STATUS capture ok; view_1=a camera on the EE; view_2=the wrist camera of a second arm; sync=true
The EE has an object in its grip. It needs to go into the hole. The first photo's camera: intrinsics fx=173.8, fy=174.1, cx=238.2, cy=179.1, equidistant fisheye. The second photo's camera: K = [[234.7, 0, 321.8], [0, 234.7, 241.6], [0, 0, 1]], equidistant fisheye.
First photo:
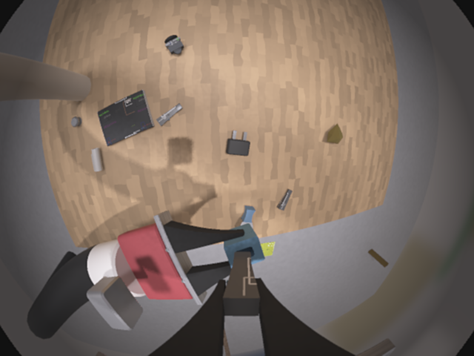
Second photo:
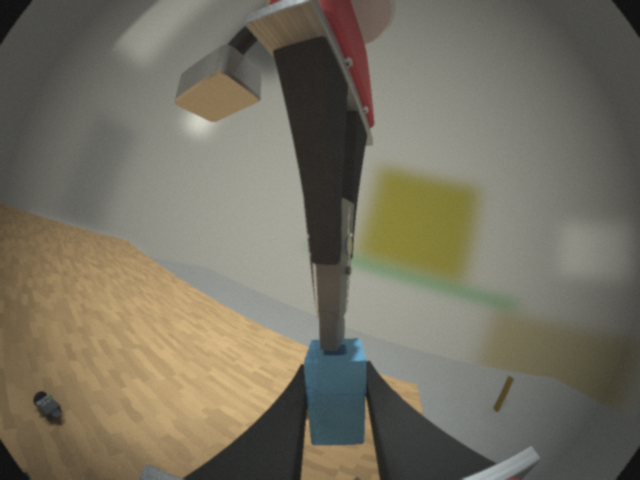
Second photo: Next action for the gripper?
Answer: Swing the object's tail end 8° further from the camera, pivoting on its tip. Roll it 17° anticlockwise, as seen from its tail end. Move the object 1 mm to the right and 2 mm further from the camera. Then slide it straight in.
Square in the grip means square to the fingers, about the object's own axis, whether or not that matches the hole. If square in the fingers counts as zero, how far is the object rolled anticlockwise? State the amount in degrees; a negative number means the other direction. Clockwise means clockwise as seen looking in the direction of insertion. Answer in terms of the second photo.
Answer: -2
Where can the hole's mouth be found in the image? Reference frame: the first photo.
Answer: [244, 253]
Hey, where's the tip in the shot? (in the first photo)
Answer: [242, 255]
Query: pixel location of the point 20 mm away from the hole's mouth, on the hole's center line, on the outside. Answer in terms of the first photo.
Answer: [248, 266]
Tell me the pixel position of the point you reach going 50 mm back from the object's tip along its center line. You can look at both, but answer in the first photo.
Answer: [241, 302]
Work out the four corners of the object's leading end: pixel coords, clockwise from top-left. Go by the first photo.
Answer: [234, 251], [250, 251], [250, 259], [234, 259]
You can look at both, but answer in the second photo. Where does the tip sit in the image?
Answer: [332, 343]
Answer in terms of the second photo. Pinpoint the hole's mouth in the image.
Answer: [335, 349]
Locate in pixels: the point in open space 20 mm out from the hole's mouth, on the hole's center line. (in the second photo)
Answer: [333, 300]
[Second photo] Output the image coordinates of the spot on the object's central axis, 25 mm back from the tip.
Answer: [331, 282]
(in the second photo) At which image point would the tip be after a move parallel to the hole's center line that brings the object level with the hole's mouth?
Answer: [332, 350]
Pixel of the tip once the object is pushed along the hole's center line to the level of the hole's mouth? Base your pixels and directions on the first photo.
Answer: [242, 253]
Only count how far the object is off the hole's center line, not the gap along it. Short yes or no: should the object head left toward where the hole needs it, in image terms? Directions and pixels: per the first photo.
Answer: No
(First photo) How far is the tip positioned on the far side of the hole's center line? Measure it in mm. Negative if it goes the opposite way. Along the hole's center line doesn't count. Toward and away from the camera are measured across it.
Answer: -1
